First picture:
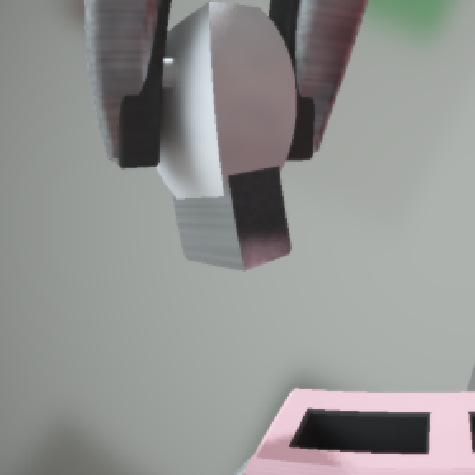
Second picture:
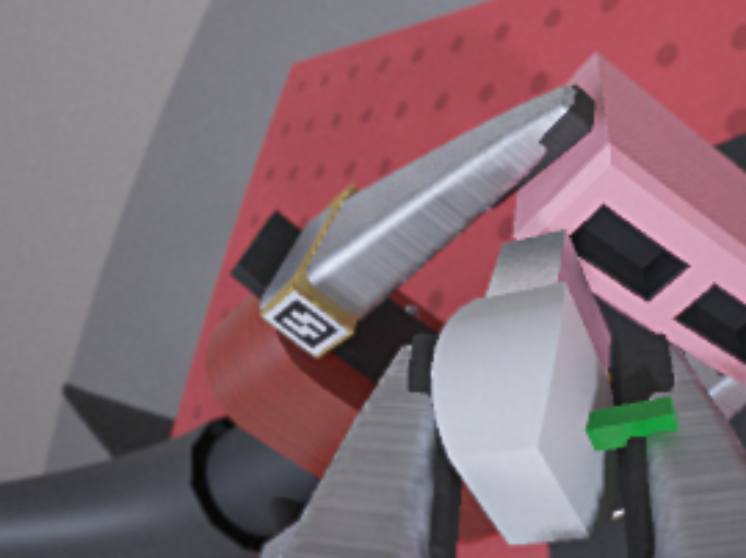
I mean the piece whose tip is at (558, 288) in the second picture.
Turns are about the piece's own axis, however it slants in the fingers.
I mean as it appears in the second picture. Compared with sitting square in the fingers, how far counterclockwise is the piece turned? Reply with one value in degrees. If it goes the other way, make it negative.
19
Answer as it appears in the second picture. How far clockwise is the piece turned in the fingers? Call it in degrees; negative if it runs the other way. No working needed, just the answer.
-19
